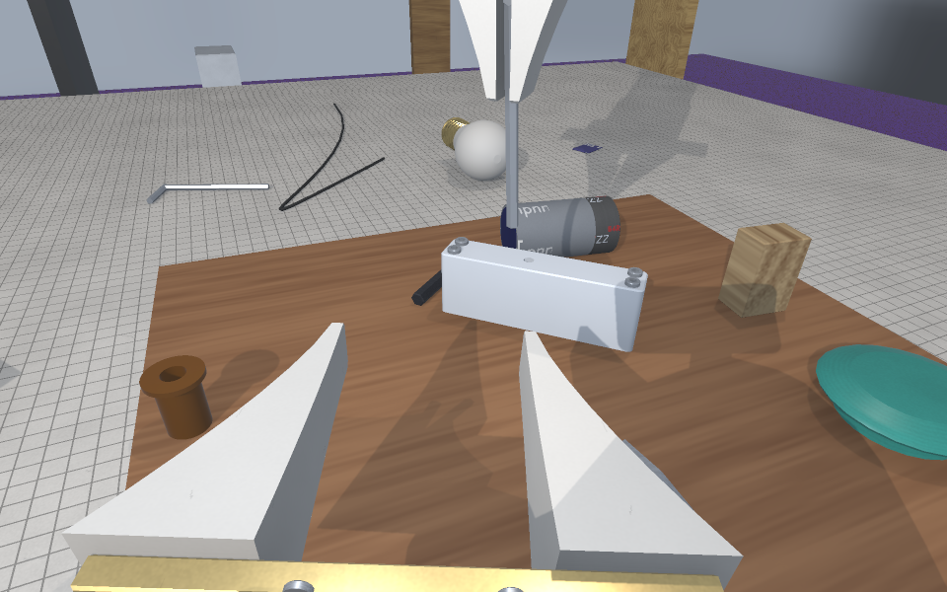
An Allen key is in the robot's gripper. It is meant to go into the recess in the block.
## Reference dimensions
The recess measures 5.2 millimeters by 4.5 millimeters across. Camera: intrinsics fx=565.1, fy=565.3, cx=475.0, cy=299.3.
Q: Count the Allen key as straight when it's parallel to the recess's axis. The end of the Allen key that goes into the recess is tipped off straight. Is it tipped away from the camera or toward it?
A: away

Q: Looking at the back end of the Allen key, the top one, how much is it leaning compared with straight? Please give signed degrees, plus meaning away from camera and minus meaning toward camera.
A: -3.4°

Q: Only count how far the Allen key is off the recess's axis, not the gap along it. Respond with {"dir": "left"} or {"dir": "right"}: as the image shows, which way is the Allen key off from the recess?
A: {"dir": "left"}

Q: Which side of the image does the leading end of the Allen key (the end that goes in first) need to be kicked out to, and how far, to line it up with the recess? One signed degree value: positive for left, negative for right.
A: 3.2°

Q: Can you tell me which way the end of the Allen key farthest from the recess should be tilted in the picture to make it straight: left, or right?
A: Right

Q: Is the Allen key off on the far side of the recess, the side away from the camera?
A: No

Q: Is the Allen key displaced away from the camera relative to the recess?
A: No

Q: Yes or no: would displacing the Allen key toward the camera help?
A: No
